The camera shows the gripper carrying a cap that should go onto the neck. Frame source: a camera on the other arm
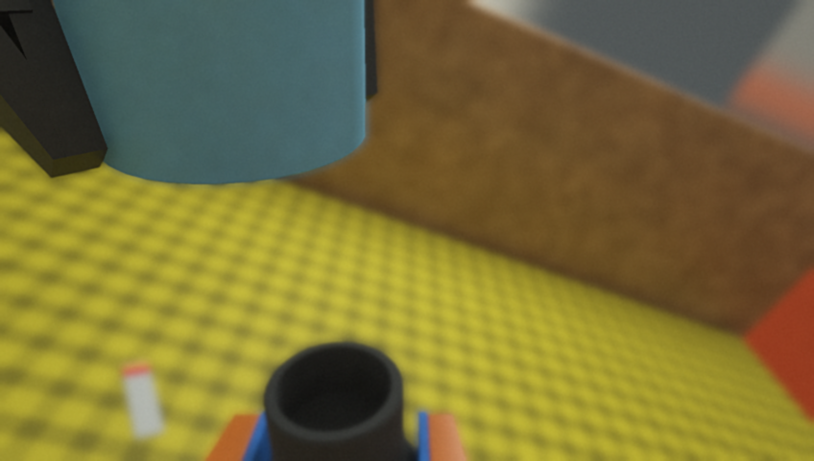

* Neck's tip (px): (334, 384)
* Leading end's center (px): (240, 135)
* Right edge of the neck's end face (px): (399, 372)
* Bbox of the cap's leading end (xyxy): [98, 103, 365, 186]
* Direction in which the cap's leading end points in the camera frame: [-0.03, 0.88, 0.48]
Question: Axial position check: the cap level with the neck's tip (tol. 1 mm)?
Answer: No
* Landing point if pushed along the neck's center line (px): (285, 418)
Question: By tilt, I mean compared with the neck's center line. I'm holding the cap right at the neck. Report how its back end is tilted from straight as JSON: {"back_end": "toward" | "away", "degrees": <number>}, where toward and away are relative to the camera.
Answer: {"back_end": "toward", "degrees": 1.8}
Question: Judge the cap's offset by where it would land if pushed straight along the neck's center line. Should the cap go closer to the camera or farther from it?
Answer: Farther
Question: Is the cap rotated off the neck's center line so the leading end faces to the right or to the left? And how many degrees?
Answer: 1.1° left
